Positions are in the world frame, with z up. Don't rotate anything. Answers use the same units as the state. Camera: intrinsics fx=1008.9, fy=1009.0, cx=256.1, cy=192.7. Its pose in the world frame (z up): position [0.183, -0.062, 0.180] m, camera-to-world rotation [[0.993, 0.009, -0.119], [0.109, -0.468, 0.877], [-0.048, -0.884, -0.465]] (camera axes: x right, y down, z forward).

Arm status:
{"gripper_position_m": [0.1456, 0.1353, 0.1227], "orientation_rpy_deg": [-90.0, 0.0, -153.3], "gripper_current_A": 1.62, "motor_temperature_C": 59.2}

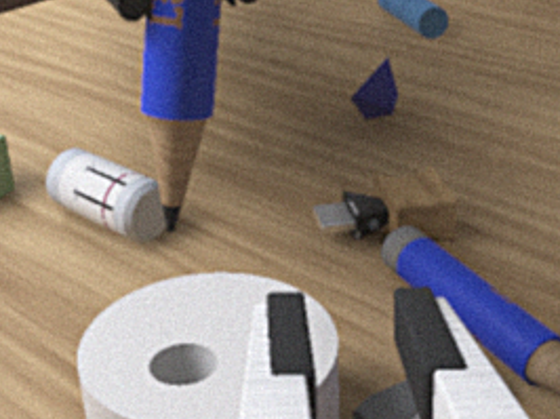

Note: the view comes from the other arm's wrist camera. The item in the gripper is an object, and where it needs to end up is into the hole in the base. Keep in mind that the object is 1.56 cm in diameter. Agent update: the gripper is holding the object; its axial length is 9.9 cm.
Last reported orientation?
[-90.0, 0.0, -153.3]
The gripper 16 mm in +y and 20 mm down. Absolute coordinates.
[0.1456, 0.1513, 0.1027]
